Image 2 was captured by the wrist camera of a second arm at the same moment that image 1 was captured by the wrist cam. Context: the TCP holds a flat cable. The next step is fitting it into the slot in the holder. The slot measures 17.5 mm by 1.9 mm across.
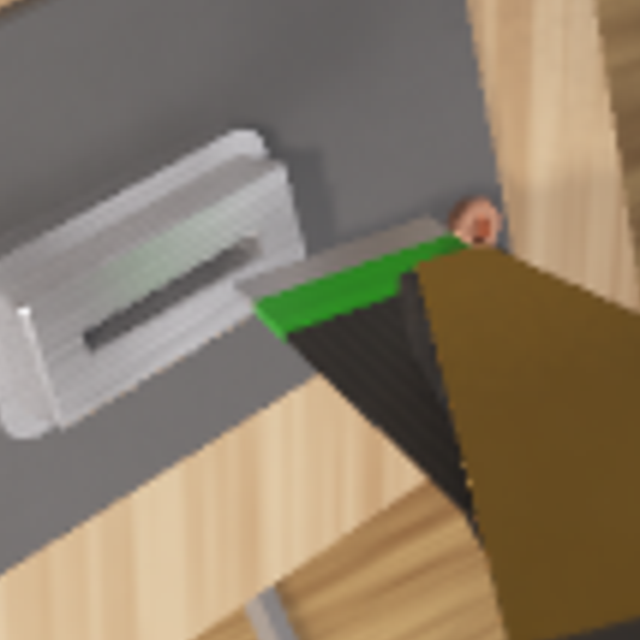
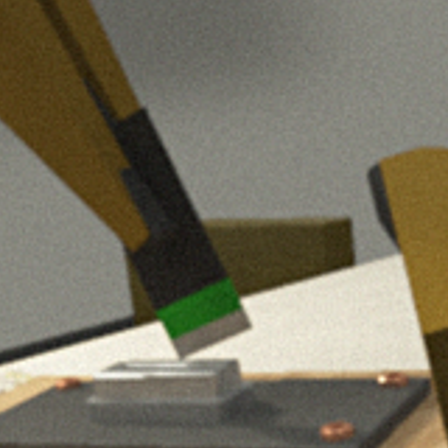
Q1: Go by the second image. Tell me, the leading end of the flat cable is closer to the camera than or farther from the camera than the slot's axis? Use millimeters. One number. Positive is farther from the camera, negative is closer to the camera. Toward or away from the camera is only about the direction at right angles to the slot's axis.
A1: -7.2
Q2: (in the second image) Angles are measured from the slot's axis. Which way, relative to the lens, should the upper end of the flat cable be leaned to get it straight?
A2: Toward the lens
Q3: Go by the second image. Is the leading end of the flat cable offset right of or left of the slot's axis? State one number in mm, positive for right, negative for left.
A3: 9.9
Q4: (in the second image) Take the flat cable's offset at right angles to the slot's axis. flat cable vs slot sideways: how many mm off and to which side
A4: 9.9 mm, right
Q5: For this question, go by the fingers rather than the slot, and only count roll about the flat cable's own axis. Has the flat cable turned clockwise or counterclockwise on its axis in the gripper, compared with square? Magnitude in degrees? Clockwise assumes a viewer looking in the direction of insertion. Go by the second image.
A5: clockwise, 2.0°
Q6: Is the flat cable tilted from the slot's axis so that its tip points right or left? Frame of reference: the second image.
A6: right
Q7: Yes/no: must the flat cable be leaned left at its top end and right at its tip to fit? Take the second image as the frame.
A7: no
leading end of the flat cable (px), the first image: [332, 254]
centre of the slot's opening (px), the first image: [176, 293]
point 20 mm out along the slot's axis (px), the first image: [357, 346]
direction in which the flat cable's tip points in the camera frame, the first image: [-0.25, -0.41, 0.87]
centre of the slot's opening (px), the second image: [165, 366]
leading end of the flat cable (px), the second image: [215, 344]
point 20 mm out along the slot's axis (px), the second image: [150, 261]
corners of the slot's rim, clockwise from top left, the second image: [122, 368], [127, 365], [208, 364], [204, 366]
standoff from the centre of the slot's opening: 4.3 mm
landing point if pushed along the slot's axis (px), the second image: [218, 367]
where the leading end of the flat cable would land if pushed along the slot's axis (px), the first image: [295, 245]
